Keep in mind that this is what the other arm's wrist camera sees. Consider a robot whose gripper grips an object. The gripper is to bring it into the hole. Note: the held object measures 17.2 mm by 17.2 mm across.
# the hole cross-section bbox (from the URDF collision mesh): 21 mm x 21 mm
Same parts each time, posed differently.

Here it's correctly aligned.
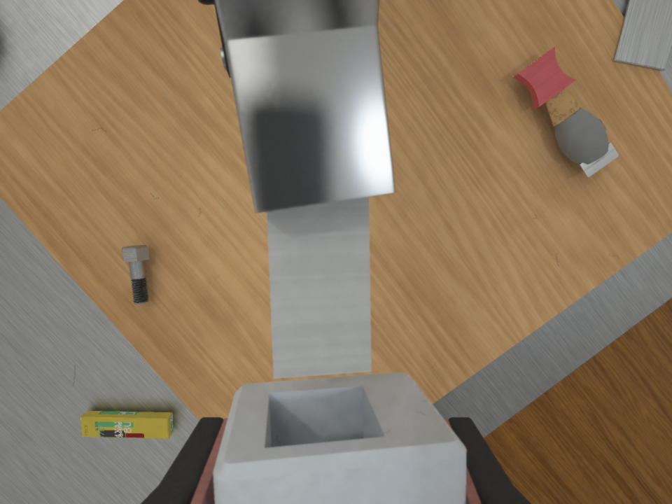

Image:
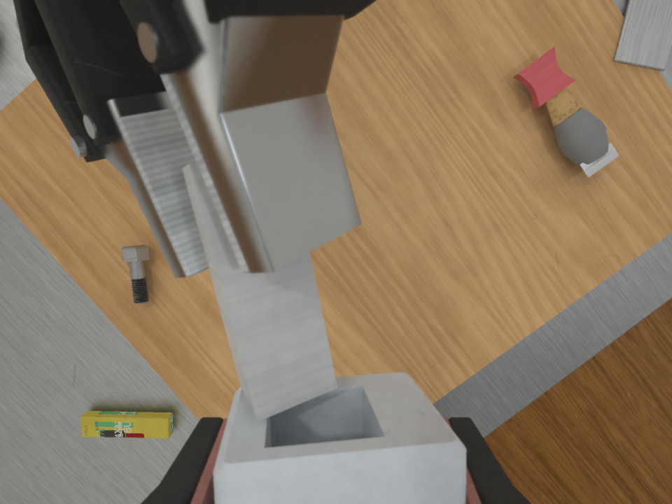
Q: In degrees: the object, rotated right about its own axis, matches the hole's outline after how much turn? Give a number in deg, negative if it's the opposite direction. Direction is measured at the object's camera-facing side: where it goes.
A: -17
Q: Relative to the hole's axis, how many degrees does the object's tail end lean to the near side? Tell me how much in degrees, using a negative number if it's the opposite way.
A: +7
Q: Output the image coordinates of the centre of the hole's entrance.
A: (320, 412)
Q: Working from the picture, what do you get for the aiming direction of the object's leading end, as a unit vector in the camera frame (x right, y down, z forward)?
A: [0.18, 0.96, 0.23]
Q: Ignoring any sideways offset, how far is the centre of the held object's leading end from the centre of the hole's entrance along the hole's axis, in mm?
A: 2 mm

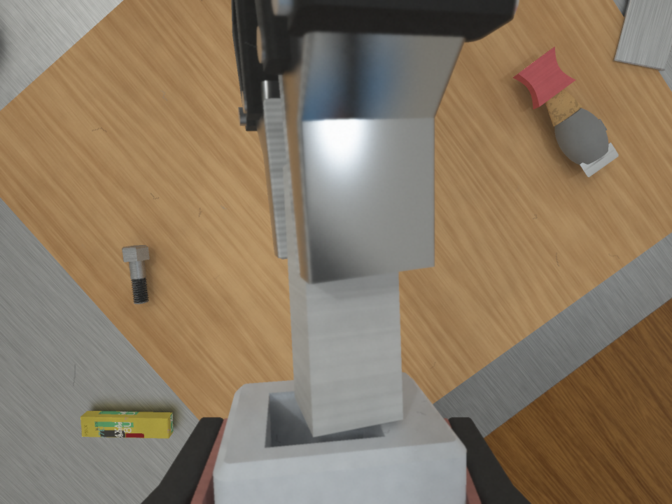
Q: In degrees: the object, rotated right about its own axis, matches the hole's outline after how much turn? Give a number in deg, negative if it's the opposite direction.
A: -9
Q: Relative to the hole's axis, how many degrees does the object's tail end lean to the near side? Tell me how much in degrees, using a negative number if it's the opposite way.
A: -2
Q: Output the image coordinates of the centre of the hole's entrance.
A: (320, 412)
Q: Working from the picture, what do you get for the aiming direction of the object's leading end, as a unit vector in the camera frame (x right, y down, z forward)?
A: [0.04, 1.00, 0.07]
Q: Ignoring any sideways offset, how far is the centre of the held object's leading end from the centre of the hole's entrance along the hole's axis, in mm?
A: 1 mm

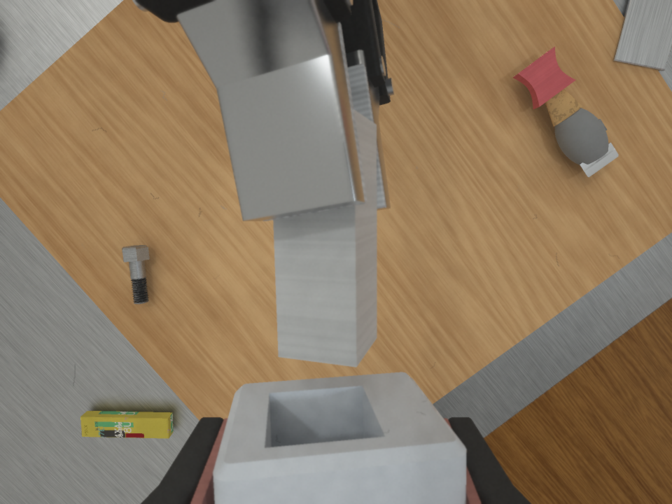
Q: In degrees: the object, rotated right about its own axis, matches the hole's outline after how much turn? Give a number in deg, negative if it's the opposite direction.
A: +27
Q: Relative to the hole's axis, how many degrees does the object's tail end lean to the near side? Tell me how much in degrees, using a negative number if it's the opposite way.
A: +2
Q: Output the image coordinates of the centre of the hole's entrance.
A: (320, 412)
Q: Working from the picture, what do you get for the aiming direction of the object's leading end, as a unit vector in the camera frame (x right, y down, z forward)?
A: [0.02, 0.99, 0.14]
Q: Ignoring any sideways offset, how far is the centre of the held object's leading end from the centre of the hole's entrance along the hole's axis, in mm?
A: 10 mm

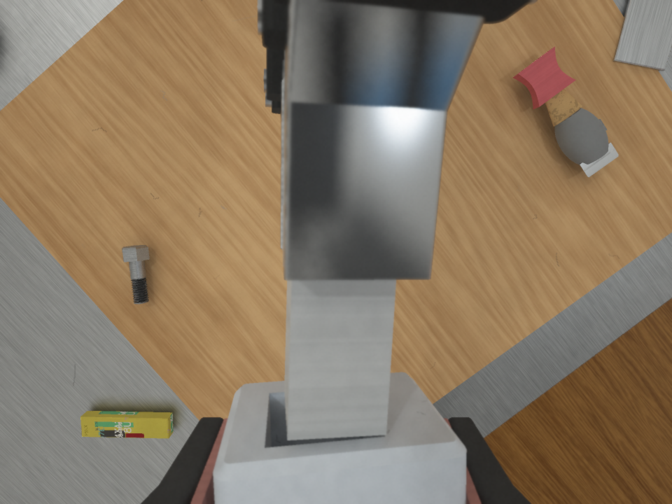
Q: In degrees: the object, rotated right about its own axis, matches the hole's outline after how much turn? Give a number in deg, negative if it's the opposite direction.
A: -2
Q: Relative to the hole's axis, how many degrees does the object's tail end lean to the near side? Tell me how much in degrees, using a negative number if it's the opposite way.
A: +3
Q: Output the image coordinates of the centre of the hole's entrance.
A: (320, 412)
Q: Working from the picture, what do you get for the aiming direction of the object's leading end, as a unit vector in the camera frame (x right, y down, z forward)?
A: [-0.04, 0.99, 0.14]
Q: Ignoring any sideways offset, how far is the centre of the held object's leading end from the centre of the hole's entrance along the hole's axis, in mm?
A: 2 mm
